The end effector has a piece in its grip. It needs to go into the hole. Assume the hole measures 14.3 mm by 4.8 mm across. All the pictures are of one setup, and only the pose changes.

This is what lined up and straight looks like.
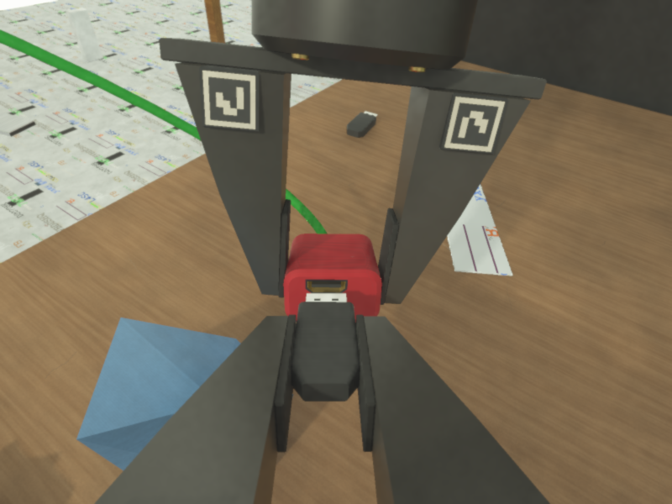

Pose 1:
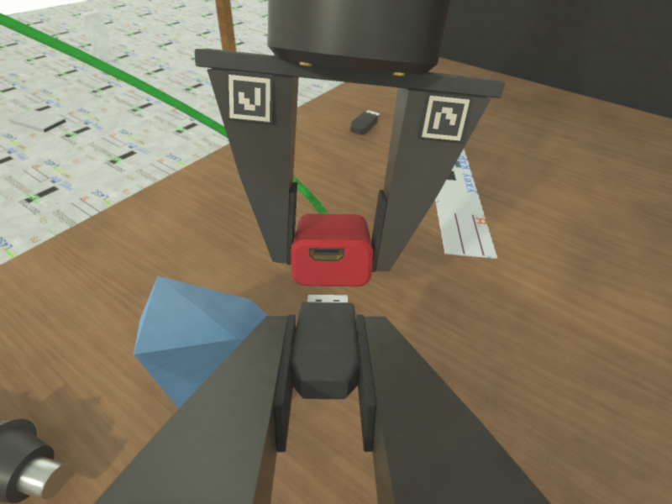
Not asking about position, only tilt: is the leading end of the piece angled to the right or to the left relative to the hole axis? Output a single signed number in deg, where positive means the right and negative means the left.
0.0
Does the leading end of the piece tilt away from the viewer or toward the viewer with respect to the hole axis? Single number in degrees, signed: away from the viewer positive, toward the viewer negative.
+1.7
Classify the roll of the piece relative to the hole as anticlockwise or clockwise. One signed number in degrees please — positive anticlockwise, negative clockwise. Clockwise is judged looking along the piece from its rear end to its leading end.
0.0
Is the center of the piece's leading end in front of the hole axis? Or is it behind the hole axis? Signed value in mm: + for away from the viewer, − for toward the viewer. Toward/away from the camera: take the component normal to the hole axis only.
-0.7
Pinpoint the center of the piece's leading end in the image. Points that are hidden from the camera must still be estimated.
[327, 300]
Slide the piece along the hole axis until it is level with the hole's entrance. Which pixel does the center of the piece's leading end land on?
[329, 253]
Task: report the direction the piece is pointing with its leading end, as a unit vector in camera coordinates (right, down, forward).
[0.00, -0.39, 0.92]

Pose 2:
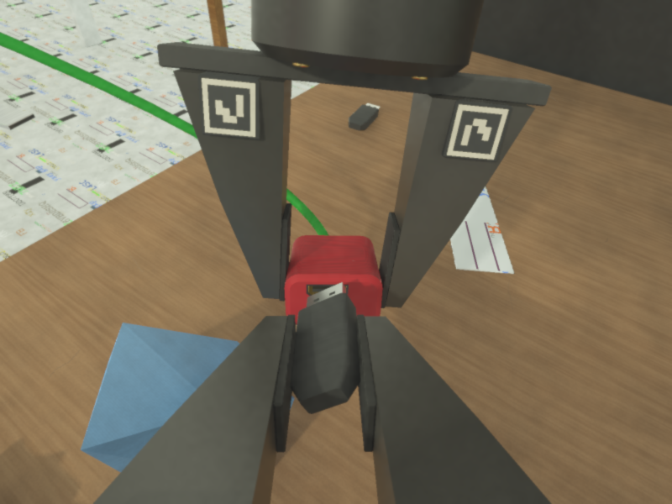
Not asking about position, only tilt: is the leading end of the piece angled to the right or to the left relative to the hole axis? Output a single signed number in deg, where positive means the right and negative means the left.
+0.6
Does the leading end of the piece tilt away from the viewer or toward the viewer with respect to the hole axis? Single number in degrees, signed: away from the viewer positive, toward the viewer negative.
-4.6
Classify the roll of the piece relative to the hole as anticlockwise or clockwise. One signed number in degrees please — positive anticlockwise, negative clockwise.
+28.8
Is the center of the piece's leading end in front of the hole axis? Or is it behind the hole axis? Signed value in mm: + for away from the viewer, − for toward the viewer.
-4.2
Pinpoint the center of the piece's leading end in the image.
[327, 293]
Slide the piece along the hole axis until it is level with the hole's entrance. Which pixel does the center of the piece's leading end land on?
[327, 282]
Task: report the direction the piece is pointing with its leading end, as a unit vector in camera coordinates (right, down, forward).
[0.00, -0.51, 0.86]
